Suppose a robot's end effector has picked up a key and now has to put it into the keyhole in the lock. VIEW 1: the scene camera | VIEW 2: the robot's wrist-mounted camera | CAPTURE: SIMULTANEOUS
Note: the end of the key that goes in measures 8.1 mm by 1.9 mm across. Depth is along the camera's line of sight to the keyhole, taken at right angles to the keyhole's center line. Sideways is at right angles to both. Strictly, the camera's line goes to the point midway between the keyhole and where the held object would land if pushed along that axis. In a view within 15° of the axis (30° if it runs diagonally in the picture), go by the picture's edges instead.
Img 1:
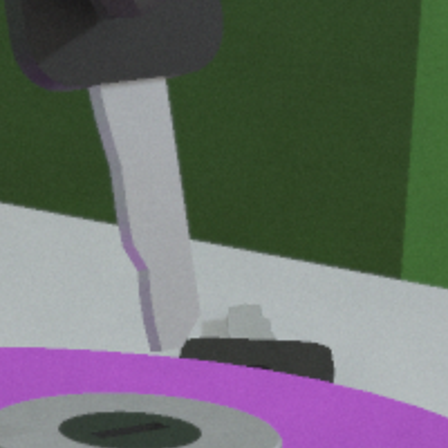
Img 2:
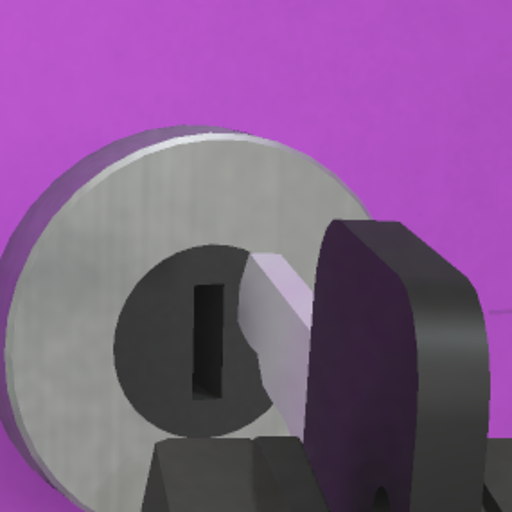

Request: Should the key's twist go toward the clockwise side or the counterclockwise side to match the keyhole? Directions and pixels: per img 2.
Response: counterclockwise
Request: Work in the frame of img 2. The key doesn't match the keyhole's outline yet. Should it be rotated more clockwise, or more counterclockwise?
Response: It should be rotated more counterclockwise.
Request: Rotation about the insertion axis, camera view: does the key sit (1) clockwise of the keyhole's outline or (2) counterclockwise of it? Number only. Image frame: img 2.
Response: 1
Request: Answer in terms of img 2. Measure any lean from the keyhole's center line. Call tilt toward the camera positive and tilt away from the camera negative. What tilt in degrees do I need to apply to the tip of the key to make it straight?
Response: +15°
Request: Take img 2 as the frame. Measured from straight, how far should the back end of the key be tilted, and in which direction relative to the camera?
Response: 15°, away from the camera
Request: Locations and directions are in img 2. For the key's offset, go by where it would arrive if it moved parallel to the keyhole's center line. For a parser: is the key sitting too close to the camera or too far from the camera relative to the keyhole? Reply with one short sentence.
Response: It is too close to the camera.
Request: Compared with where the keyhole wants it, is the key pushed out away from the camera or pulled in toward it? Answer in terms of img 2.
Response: Pulled in
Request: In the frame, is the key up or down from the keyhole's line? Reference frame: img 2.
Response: It's up from the line in the frame.
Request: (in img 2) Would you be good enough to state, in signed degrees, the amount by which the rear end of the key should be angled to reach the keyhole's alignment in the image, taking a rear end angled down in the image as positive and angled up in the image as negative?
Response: -9°
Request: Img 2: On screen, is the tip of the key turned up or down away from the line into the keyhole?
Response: up
